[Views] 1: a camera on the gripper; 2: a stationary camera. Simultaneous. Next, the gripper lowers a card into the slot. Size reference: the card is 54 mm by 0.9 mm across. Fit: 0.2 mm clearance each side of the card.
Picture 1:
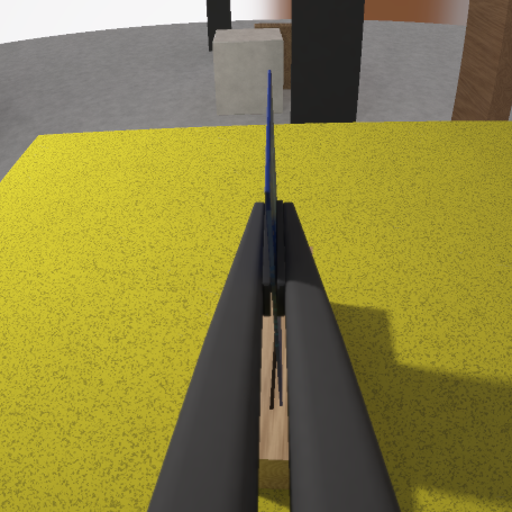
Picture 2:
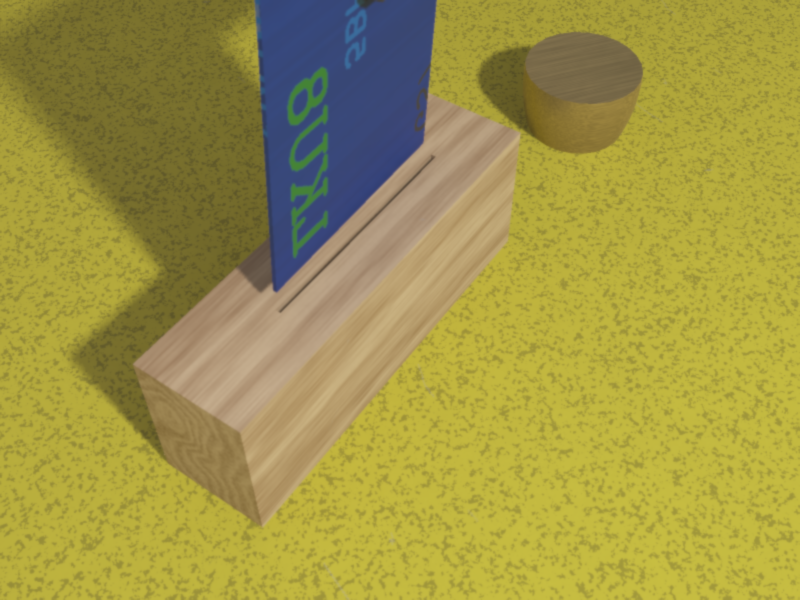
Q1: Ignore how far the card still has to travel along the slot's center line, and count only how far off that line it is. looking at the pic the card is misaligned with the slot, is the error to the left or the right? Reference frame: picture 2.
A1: to the left
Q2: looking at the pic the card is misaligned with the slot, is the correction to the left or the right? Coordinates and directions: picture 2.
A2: to the right
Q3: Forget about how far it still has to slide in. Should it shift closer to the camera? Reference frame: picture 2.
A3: Yes
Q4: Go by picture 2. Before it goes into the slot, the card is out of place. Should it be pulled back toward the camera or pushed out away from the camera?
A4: Pulled back
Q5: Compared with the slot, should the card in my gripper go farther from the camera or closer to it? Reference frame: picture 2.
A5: It should go closer to the camera.
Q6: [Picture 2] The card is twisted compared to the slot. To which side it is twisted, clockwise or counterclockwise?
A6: Counterclockwise
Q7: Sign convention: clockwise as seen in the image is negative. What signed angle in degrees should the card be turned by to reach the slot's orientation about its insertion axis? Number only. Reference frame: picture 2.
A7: -3
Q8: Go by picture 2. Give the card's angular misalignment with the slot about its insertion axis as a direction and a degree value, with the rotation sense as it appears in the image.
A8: anticlockwise 3 deg
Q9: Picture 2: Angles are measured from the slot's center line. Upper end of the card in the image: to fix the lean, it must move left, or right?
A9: left
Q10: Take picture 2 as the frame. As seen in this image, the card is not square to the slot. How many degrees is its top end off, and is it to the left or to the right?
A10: 3 degrees, to the right
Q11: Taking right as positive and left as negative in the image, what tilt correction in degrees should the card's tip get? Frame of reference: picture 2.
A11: 3°
